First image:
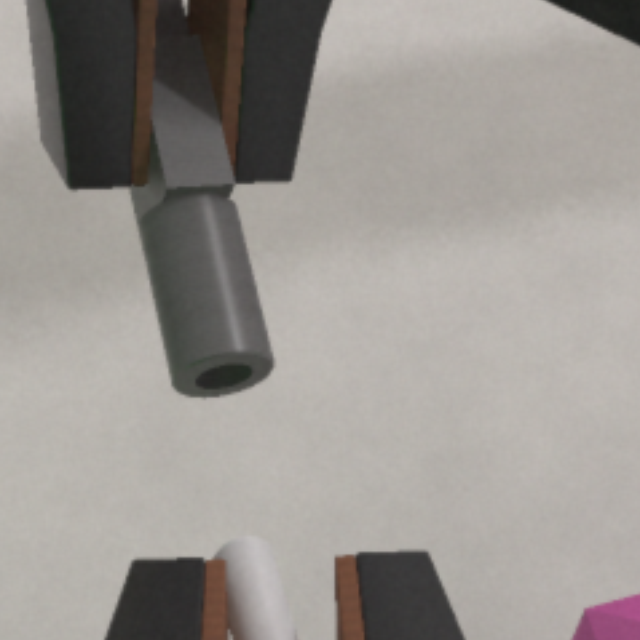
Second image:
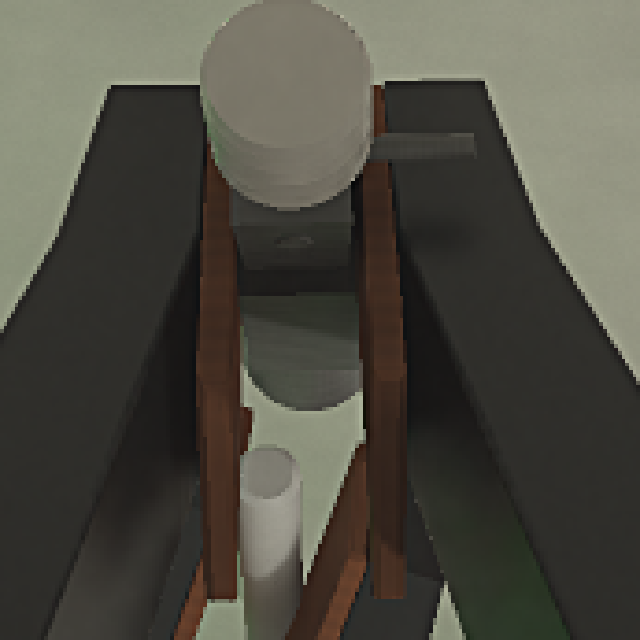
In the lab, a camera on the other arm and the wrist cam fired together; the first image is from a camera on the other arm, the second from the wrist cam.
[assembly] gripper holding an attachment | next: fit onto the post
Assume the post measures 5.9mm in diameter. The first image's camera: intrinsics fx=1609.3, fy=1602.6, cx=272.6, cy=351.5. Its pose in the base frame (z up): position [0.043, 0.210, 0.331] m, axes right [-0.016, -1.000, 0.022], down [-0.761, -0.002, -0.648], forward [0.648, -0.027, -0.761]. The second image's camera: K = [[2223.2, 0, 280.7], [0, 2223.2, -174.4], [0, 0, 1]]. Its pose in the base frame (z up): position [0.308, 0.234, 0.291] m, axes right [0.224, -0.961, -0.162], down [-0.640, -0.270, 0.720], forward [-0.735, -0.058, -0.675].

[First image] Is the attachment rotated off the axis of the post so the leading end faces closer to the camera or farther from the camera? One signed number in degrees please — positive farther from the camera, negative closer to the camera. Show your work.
Leading end at x=224, y=376
30 mm back along its center line: x=169, y=138
If it were straight, that would be at x=165, y=171
The difference has a component of 35.1 px closer to the camera
At about 5.91 px/mm, that's 35.1 / 5.91 = 5.9 mm
Its tail end leans asin(5.9 / 30) = 11° that way, so its leading end points farther from the camera
Answer: 11

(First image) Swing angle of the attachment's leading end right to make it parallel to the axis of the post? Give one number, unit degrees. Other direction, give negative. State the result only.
3

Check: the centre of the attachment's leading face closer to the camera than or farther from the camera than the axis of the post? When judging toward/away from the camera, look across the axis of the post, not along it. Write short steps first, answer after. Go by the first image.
The first image: leading end at x=224, y=376, post at x=240, y=549
The second image: leading end at x=309, y=341, post at x=267, y=473
Let g be the gap along the axis, d the offset away from the first image's camera, and s the offset to the right in the first image
s ≈ 3.0 mm
In the first image it looks 18.0 mm out along the axis: 0.88 g - 0.47 d + 0.01 s = 18.0
In the second image it looks 10.0 mm out along the axis: 0.39 g + 0.86 d - 0.34 s = 10.0
Solving: g = 21.9 mm, d = 2.9 mm
Answer: farther

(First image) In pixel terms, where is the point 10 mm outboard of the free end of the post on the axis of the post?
x=217, y=463

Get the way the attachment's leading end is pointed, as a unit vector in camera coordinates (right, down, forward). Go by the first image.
[0.22, 0.89, -0.39]

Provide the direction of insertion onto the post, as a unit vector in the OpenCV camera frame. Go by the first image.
[0.24, 0.79, -0.57]

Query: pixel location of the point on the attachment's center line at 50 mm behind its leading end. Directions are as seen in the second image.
x=290, y=130

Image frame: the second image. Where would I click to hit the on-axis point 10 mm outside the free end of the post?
x=264, y=425

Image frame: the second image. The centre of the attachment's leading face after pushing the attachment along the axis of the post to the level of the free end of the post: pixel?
x=310, y=454

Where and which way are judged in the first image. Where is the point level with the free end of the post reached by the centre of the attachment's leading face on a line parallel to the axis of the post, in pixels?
x=274, y=554
